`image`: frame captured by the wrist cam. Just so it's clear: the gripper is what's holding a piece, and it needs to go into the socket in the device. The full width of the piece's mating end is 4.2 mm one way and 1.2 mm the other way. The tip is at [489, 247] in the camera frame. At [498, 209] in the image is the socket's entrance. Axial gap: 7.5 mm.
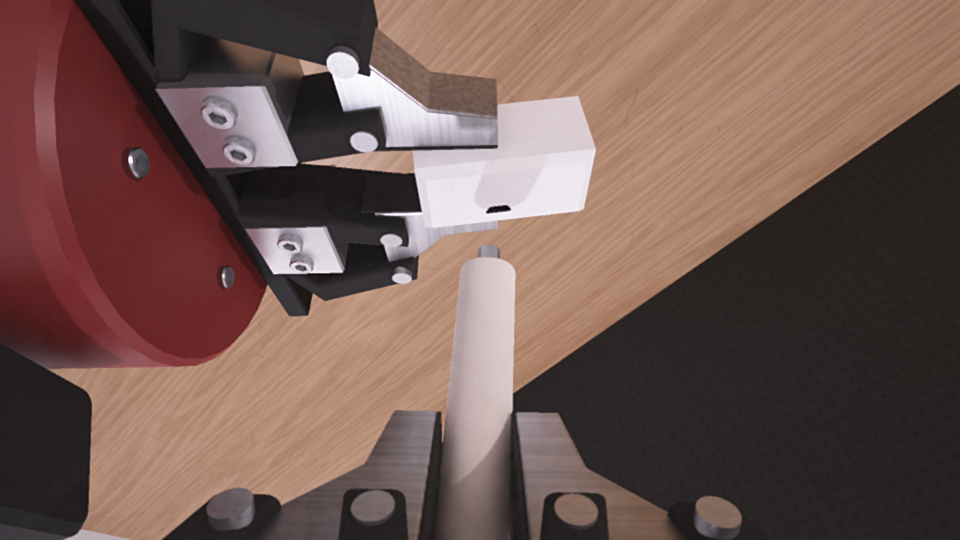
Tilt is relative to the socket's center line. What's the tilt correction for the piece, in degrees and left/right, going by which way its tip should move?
10° left

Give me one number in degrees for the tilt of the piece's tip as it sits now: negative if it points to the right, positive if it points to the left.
-10°

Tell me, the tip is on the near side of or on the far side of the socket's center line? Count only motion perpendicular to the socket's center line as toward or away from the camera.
Far side

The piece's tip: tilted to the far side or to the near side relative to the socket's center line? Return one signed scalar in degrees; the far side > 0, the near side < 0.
7

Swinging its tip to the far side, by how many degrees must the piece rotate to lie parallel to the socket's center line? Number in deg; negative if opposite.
-7

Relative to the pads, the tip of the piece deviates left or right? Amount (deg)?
3° right
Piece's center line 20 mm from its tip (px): [483, 338]
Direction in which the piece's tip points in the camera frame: [0.06, -0.78, 0.62]
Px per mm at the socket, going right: 5.2
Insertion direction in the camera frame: [-0.12, -0.83, 0.54]
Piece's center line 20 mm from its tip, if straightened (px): [505, 343]
